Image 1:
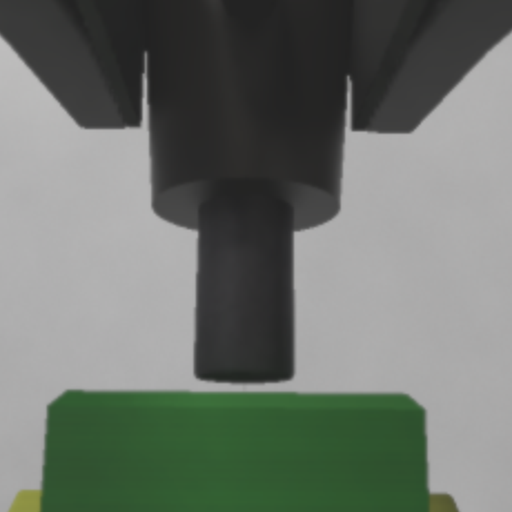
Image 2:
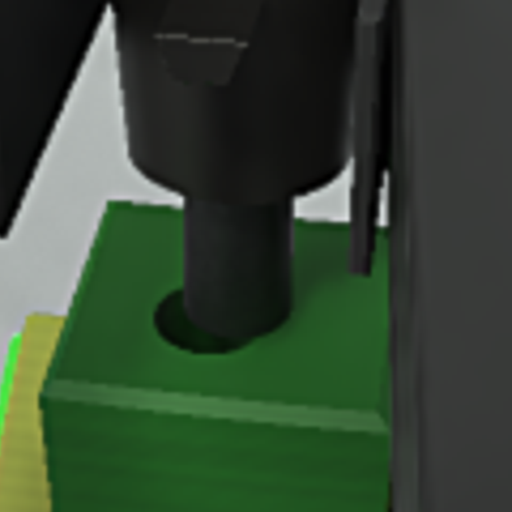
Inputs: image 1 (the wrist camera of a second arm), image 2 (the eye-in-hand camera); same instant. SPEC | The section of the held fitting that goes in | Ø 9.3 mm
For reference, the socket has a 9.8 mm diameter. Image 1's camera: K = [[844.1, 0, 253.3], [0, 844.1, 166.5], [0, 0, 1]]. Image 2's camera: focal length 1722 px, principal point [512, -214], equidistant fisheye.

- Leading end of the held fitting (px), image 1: [244, 378]
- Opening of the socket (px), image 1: [216, 391]
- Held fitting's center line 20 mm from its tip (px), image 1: [246, 171]
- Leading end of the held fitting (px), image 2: [238, 309]
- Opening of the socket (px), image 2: [210, 317]
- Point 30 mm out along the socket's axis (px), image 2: [205, 18]
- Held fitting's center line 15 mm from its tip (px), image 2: [239, 158]
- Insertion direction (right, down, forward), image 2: [-0.08, 0.92, 0.37]
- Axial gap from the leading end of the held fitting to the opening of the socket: 1 mm
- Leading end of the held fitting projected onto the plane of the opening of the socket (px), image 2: [238, 320]
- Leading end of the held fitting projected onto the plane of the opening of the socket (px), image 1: [244, 392]
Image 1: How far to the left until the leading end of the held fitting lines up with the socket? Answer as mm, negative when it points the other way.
2
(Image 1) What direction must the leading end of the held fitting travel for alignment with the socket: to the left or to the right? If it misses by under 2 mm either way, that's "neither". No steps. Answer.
Left
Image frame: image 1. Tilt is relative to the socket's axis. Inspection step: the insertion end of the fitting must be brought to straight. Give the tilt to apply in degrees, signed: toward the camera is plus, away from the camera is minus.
-6°
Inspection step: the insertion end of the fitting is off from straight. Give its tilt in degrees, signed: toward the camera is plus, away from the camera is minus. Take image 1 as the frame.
6°
